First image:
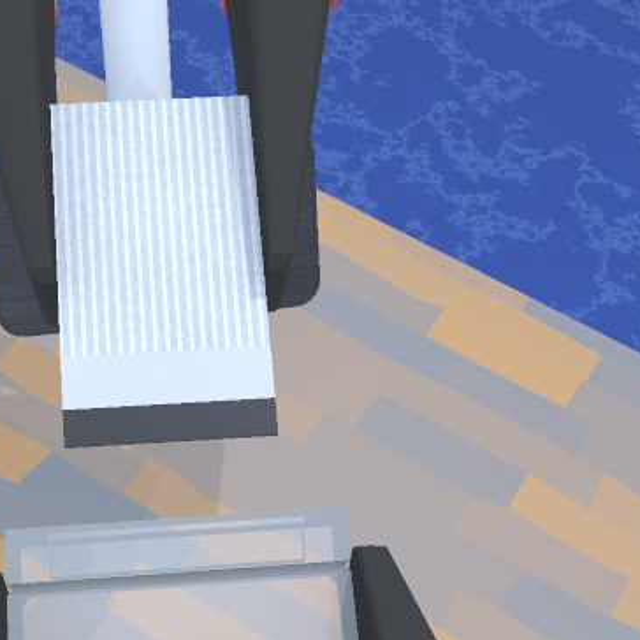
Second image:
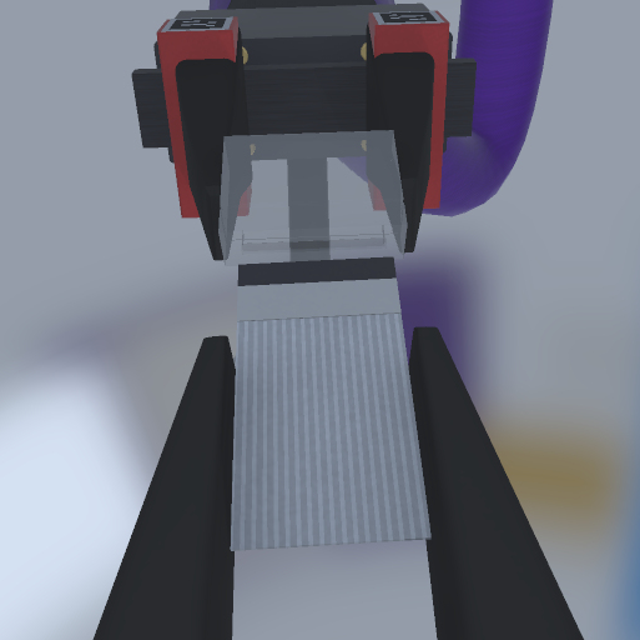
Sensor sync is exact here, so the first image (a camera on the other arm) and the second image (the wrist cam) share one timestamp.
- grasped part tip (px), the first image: (171,440)
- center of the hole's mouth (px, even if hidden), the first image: (175,528)
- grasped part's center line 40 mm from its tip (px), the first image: (150,109)
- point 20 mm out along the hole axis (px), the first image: (162,331)
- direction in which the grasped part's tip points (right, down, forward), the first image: [0.07, 0.97, -0.22]
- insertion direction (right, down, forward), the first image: [0.07, 0.97, -0.22]
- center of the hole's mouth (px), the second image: (313,246)
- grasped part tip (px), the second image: (316,262)
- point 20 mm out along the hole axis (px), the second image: (318,347)
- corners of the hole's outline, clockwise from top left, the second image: (242,244), (385,239), (384,247), (243,252)
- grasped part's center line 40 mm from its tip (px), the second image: (330,535)
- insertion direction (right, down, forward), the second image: [-0.05, -0.79, 0.60]
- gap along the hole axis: 11.7 mm
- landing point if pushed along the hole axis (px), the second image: (313,204)
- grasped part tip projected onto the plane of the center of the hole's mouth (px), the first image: (179,547)
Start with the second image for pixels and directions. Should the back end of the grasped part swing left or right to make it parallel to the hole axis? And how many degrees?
0°
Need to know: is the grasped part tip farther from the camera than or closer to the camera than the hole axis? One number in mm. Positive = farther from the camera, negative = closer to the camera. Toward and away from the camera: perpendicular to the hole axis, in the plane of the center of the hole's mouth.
-10.1
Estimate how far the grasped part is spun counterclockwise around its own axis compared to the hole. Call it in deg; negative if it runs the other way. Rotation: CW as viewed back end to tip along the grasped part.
1
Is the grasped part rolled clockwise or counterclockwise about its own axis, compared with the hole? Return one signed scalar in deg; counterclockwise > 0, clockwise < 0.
1
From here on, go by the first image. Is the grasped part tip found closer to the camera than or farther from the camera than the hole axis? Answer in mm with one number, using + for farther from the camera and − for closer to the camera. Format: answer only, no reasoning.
10.1
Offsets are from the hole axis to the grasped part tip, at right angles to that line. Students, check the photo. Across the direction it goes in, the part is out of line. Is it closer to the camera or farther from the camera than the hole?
Farther
